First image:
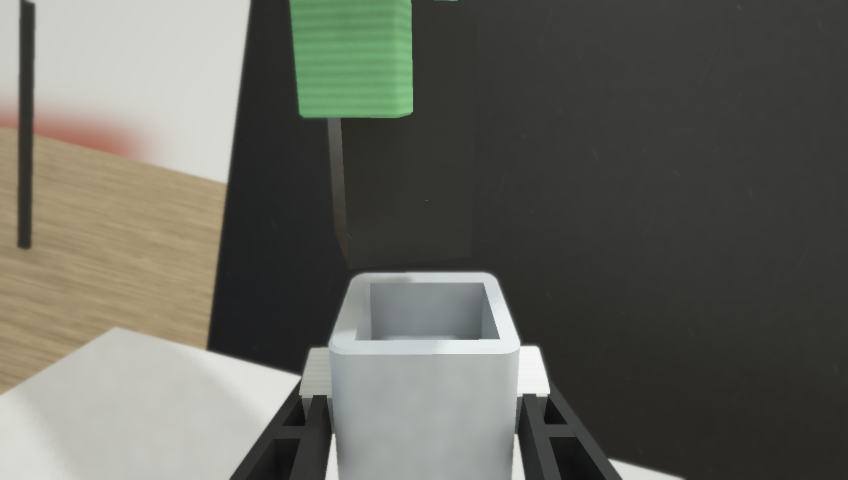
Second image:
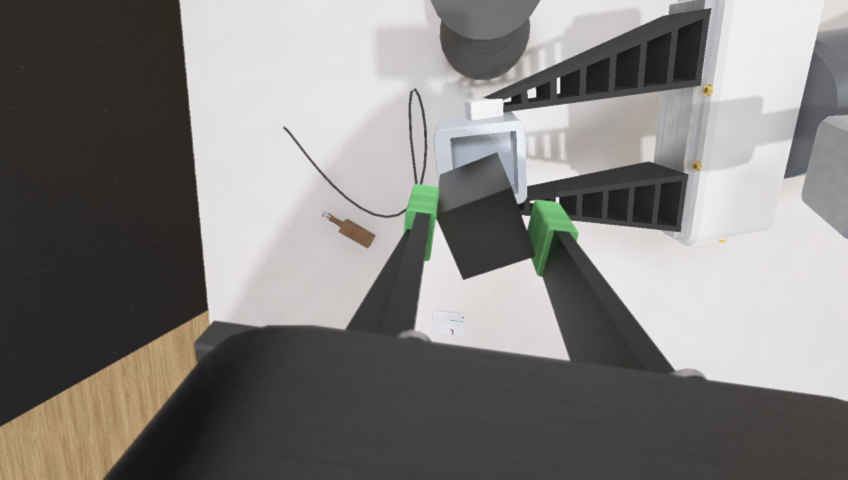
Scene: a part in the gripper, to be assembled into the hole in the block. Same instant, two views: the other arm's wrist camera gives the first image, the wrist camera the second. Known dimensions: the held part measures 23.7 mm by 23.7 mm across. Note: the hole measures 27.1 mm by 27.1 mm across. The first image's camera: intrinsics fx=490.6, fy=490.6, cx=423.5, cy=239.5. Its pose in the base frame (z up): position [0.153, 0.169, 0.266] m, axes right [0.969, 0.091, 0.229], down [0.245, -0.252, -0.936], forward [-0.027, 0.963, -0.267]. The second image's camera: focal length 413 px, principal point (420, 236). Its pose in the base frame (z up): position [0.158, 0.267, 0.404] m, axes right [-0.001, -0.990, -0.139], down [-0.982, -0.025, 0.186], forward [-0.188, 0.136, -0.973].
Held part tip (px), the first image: (397, 243)
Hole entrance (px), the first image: (426, 307)
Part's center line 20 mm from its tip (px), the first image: (395, 147)
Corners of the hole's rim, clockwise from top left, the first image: (369, 283), (483, 282), (500, 339), (354, 340)
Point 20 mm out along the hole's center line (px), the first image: (426, 216)
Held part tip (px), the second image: (478, 190)
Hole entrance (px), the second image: (485, 166)
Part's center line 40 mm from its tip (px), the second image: (485, 229)
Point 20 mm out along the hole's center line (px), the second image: (488, 179)
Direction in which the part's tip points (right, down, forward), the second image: [0.08, -0.41, 0.91]
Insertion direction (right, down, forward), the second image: [0.08, -0.41, 0.91]
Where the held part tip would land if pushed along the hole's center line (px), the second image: (476, 181)
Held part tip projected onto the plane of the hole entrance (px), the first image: (399, 300)
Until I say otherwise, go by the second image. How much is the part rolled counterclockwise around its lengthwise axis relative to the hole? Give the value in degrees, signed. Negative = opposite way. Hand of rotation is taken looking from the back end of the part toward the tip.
15.8
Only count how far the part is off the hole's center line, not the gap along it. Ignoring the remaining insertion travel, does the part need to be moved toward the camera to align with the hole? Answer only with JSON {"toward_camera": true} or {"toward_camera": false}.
{"toward_camera": true}
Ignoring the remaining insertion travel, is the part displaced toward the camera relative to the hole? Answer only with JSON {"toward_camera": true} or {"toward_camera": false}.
{"toward_camera": false}
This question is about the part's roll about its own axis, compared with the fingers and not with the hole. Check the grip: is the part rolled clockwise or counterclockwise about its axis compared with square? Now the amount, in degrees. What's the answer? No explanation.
Counterclockwise, 29.4°
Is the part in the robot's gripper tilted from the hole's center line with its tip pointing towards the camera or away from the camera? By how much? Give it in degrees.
0.0°
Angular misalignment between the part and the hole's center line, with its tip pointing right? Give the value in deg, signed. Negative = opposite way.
0.0
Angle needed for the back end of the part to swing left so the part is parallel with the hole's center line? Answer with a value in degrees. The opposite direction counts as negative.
0.0
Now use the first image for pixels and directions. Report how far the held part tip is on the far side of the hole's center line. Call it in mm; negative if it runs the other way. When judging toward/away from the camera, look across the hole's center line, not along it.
4.0
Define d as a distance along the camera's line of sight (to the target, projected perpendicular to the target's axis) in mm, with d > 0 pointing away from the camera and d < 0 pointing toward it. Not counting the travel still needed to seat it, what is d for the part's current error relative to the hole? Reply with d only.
4.0
